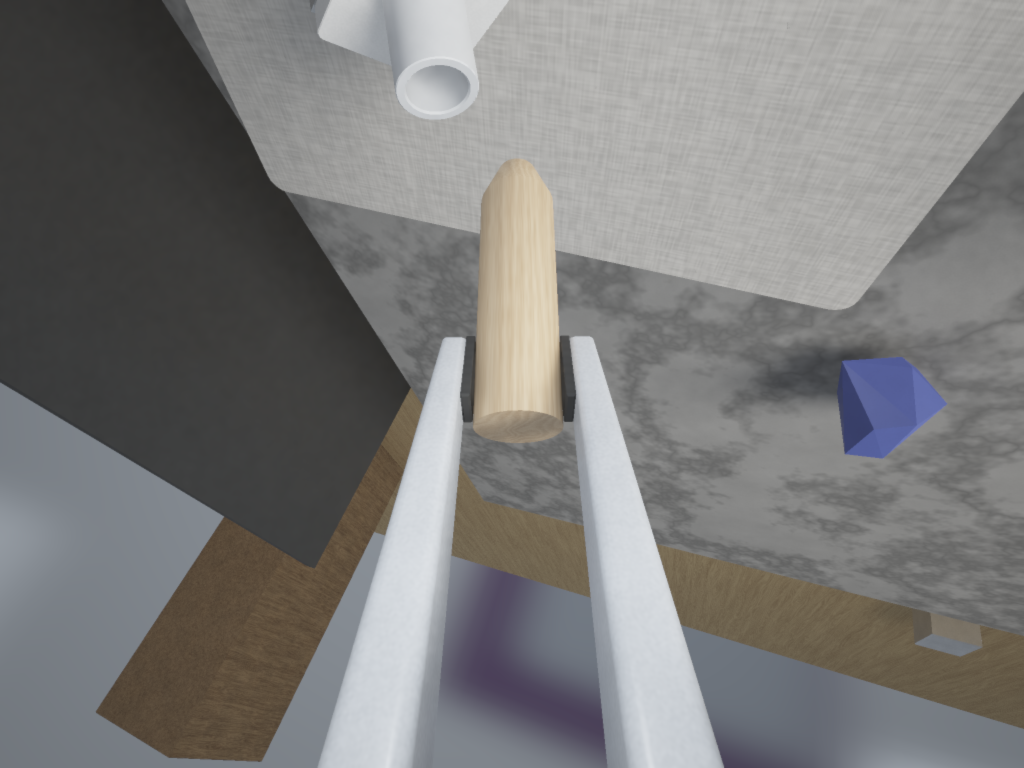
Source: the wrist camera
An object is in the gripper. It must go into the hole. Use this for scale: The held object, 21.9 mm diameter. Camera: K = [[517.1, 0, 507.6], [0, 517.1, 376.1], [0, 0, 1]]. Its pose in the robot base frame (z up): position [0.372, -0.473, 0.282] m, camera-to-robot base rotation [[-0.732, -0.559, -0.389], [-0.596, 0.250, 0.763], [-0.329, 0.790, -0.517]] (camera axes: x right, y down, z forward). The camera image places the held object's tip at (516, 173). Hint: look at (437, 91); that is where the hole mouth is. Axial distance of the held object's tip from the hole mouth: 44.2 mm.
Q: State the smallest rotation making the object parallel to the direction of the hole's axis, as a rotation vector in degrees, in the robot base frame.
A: [-6, -17, -4]

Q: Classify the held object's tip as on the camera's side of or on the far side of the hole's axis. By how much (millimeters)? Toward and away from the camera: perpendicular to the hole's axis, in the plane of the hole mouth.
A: camera's side, 11.1 mm

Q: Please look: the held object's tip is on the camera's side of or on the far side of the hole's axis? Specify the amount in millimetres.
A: camera's side, 11.1 mm

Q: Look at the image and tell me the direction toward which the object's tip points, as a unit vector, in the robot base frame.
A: [0.32, 0.12, -0.94]

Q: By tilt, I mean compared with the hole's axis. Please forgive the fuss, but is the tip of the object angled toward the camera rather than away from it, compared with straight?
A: No

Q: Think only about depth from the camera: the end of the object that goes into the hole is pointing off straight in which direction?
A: Away from the camera

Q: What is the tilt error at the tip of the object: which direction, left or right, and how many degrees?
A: Right, 9°

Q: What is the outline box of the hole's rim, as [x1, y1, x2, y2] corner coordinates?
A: [406, 66, 468, 113]

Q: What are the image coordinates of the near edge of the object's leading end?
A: (516, 158)

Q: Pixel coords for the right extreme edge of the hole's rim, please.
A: (468, 85)

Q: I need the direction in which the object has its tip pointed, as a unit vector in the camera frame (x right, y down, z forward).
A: [0.00, -0.89, 0.45]

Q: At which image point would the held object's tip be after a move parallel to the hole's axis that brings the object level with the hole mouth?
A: (494, 55)

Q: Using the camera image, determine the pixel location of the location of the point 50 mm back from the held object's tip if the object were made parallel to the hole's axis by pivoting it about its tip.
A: (545, 323)

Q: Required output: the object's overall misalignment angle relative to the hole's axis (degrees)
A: 19°
